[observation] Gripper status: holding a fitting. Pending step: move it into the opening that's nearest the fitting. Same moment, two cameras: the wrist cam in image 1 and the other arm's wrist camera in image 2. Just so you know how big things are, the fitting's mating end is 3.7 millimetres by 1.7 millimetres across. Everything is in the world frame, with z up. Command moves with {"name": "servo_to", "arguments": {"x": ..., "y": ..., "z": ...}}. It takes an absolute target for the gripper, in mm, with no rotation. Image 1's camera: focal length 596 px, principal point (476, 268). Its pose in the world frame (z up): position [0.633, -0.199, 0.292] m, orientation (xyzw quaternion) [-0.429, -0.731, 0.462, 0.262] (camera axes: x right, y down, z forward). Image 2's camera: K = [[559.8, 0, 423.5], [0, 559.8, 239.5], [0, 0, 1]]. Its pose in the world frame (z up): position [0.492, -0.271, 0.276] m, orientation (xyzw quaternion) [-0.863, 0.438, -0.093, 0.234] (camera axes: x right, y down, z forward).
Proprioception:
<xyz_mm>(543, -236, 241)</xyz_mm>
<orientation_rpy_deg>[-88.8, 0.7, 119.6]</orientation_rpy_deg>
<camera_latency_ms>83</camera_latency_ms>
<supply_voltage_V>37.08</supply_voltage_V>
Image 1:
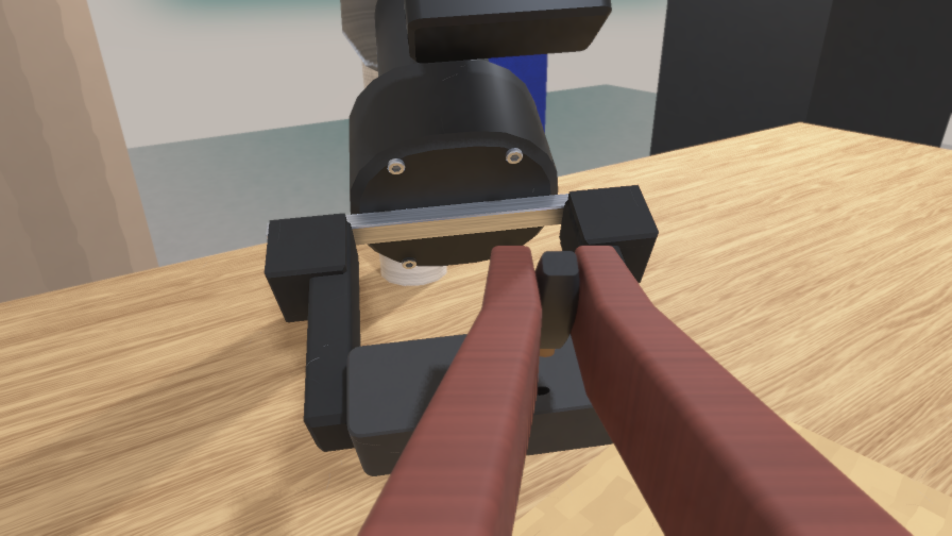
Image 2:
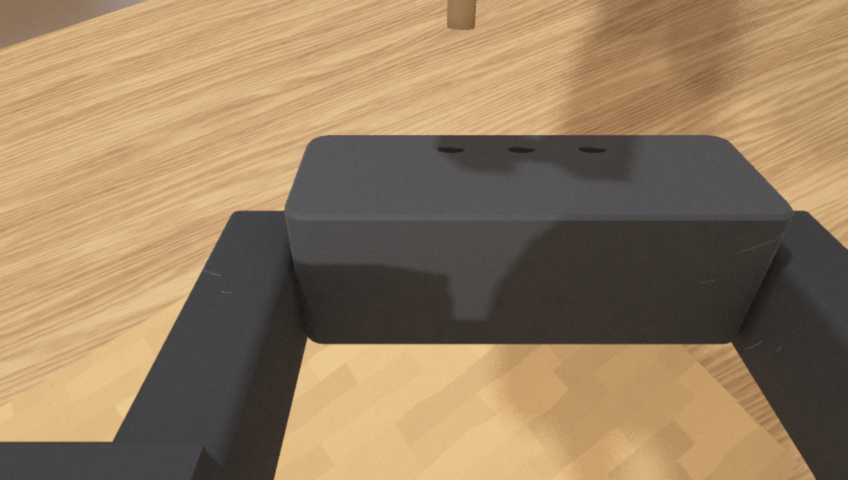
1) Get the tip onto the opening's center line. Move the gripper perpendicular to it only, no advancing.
{"name": "servo_to", "arguments": {"x": 542, "y": -236, "z": 241}}

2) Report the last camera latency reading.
83 ms
